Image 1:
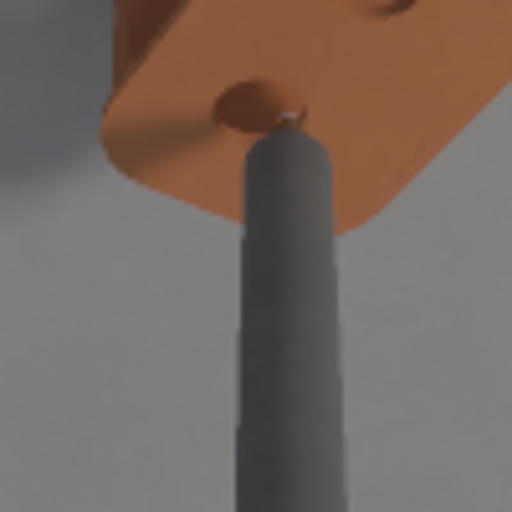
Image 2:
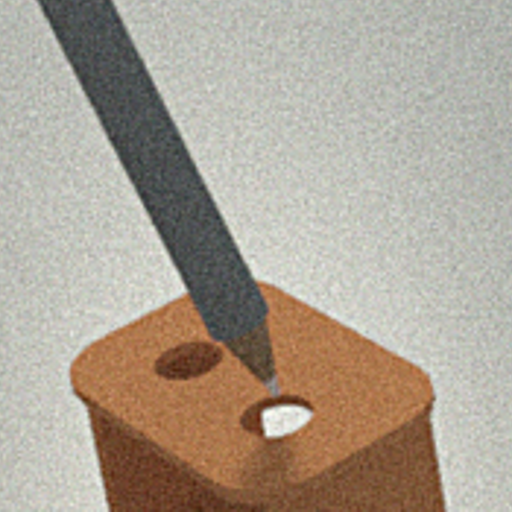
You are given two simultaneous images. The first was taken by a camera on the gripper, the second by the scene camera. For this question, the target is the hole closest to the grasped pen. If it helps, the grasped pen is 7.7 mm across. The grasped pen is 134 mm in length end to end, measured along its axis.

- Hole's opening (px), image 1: (259, 113)
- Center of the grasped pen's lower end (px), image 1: (287, 115)
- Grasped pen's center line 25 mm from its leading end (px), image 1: (288, 250)
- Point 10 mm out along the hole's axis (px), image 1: (263, 186)
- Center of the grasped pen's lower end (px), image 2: (276, 394)
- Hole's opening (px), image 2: (276, 415)
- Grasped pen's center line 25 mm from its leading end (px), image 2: (187, 220)
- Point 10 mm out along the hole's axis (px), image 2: (262, 342)
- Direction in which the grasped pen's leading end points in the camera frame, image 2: [0.39, 0.88, 0.25]
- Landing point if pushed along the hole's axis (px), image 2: (278, 402)
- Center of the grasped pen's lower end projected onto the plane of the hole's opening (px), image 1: (286, 107)

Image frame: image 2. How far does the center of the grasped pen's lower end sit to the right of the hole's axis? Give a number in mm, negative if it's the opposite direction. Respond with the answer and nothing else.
+0.5

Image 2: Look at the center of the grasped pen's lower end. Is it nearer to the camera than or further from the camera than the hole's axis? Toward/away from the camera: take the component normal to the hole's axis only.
Further

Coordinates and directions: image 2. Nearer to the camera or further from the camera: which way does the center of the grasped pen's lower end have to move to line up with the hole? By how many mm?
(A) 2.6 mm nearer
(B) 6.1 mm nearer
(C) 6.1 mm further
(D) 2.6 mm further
A

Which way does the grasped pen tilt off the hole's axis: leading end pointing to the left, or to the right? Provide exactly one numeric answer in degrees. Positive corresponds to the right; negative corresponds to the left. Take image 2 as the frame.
+15

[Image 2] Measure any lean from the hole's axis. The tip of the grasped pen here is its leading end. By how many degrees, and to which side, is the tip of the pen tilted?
15° to the right

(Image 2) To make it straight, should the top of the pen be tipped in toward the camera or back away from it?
It should be tipped 5 degrees in toward the camera.

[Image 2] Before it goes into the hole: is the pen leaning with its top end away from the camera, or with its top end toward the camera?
away

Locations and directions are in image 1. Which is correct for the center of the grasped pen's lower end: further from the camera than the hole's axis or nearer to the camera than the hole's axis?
Nearer
